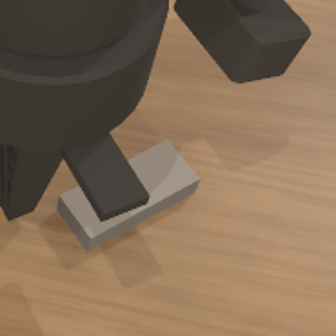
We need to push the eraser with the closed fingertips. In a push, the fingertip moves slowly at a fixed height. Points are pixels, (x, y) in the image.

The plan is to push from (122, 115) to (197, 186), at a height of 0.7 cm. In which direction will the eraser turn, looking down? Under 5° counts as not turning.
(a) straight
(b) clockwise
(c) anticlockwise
b
